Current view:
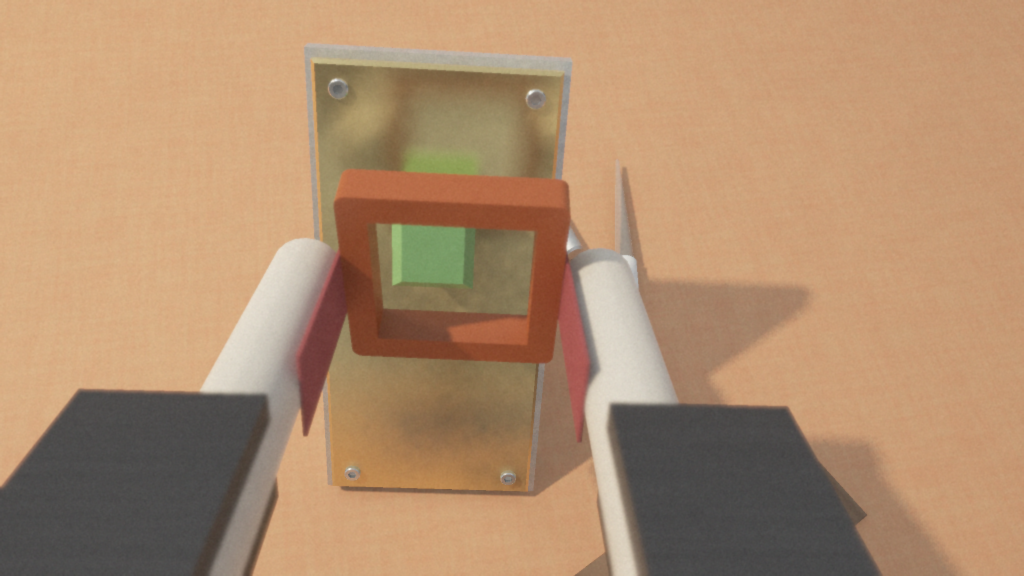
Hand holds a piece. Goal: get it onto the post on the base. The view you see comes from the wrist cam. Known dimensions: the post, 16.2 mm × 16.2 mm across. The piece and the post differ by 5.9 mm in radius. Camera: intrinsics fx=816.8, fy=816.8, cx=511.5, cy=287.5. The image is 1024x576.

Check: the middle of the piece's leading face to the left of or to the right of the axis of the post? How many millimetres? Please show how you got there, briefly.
Leading end at (455, 258), post at (432, 254)
Gap along the axis ≈ 10.1 mm
Pushed straight on, it lands at (457, 236)
Its miss has a component of 22.3 px right
Scale that way ≈ 5.16 px/mm
Offset = 22.3 / 5.16 = 4.3 mm
Answer: Right, 4.3 mm
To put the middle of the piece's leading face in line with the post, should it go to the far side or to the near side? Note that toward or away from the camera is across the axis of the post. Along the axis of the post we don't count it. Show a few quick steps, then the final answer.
Leading end at (455, 258), post at (432, 254)
Gap along the axis ≈ 10.1 mm
Pushed straight on, it lands at (457, 236)
Its miss has a component of 21.5 px to the near side
Scale that way ≈ 4.69 px/mm
Offset = 21.5 / 4.69 = 4.6 mm
Answer: Far side
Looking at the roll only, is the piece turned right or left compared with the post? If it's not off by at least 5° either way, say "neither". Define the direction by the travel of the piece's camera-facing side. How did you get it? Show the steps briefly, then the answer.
Across its leading end, its midline runs from (350, 253) to (559, 263)
Matched to the post, that would run from (350, 252) to (559, 264)
So it's rolled about 1° left
Answer: neither
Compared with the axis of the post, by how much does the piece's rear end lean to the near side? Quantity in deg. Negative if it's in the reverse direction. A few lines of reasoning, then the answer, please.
If it were straight, the piece would be seen about 25° from end-on
It's seen about 42° from end-on
Its rear end leans 42 - 25 = 17° to the far side, so its leading end points to the near side
Answer: -17
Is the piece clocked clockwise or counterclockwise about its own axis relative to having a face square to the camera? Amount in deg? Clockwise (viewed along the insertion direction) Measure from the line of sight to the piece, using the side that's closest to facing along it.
Counterclockwise, 4°
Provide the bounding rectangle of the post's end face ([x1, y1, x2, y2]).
[401, 224, 465, 284]
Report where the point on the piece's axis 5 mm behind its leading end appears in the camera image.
(453, 277)
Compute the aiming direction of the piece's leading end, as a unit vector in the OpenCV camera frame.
[0.01, -0.69, 0.72]
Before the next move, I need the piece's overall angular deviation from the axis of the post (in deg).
17°
